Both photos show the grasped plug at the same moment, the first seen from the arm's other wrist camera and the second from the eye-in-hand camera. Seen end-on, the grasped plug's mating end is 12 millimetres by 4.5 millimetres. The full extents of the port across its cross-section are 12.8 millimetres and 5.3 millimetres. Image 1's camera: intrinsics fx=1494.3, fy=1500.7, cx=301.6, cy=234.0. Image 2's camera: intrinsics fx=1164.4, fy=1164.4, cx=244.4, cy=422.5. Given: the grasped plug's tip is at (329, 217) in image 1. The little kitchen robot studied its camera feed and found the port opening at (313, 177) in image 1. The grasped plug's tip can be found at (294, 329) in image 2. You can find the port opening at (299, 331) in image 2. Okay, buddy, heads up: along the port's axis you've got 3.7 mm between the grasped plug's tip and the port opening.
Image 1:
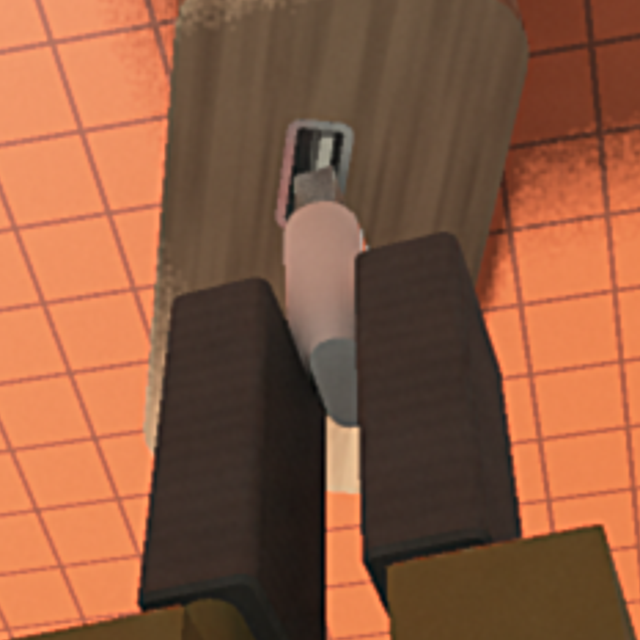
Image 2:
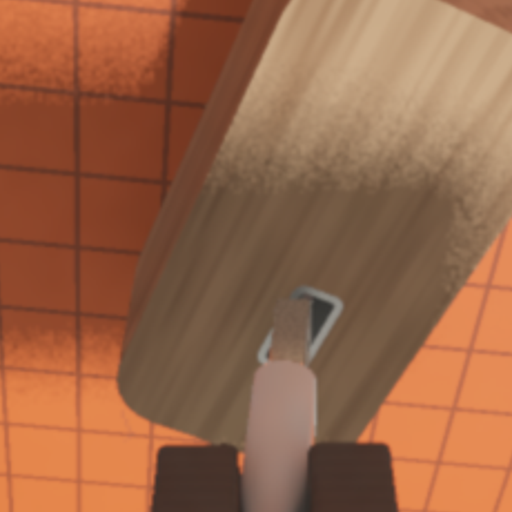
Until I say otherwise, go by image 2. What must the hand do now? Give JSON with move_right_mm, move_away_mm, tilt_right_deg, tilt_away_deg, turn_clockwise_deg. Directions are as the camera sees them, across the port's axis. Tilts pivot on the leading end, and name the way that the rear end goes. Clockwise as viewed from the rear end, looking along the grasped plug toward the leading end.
{"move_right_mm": 0.7, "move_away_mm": 3.2, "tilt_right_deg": 5, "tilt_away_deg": -10, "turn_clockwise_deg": 25}
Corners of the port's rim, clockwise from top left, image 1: (297, 126), (345, 131), (329, 226), (283, 221)
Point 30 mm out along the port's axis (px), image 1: (315, 352)
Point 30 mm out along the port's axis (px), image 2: (299, 484)
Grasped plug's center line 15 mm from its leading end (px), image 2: (283, 415)
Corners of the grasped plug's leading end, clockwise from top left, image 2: (276, 296), (310, 298), (310, 359), (278, 357)
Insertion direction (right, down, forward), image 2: [0.03, -0.67, 0.74]
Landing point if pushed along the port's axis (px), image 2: (294, 312)
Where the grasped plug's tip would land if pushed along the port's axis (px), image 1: (328, 198)
